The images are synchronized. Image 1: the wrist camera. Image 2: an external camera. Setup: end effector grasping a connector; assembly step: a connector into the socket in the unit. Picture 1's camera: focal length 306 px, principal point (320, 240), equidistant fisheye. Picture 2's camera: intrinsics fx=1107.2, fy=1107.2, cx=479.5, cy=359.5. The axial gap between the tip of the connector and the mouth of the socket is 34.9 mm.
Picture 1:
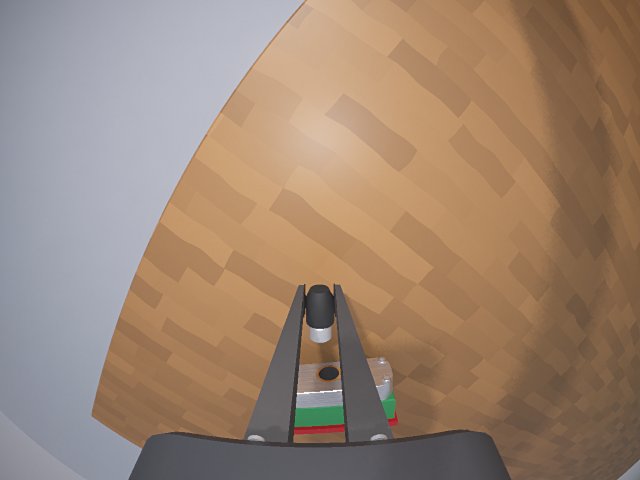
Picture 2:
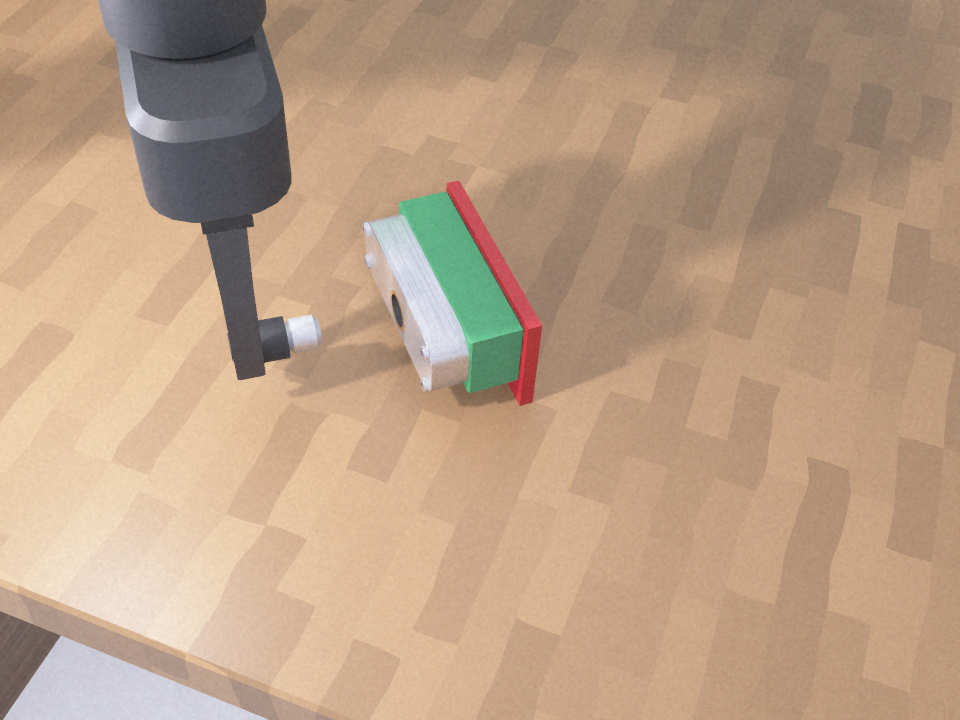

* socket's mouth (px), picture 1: (328, 373)
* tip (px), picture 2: (319, 330)
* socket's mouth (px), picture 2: (397, 310)
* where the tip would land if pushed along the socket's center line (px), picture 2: (398, 310)
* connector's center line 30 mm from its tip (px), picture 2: (247, 344)
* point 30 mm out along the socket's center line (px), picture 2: (329, 327)
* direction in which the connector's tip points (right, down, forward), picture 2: [0.96, -0.19, 0.22]
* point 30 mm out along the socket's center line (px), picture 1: (324, 341)
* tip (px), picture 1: (320, 338)
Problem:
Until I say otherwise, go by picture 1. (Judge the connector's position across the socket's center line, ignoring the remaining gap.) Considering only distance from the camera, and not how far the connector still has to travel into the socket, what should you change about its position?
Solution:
Move it farther from the camera
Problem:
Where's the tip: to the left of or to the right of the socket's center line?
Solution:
left
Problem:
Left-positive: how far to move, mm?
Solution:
-2.4 mm
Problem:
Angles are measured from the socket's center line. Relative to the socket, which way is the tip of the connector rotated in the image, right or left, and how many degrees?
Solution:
Left, 5 degrees
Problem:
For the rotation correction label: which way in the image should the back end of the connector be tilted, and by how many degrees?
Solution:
Left, 5°
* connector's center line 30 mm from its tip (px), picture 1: (319, 299)
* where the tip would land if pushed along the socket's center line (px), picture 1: (325, 375)
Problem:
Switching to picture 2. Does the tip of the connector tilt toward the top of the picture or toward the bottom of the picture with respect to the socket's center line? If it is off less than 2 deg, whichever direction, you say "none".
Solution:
down
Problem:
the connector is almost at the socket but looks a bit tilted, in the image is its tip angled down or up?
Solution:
its tip is angled down.
